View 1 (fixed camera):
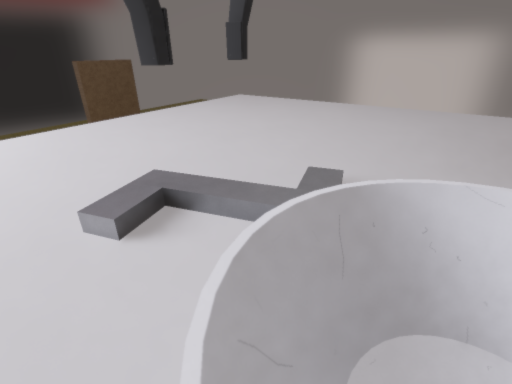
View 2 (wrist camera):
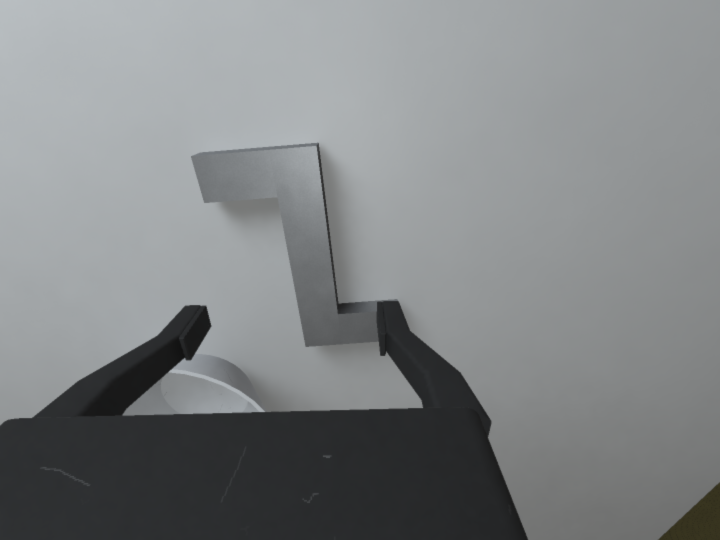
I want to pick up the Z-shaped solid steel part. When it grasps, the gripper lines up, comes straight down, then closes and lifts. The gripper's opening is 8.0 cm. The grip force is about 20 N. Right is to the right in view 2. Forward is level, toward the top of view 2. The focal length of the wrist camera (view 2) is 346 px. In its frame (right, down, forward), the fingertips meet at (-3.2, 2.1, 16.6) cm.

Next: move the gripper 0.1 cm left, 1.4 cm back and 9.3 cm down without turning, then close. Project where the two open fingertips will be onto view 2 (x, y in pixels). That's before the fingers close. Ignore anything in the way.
(257, 258) and (366, 256)

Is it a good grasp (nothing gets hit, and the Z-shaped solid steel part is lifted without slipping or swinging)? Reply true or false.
true

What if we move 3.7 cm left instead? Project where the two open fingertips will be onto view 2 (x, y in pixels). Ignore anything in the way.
(130, 316) and (298, 312)

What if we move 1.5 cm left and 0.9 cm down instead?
(186, 305) and (345, 301)

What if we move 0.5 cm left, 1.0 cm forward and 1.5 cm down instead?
(207, 282) and (366, 279)

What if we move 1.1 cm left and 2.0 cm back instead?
(194, 348) and (353, 344)
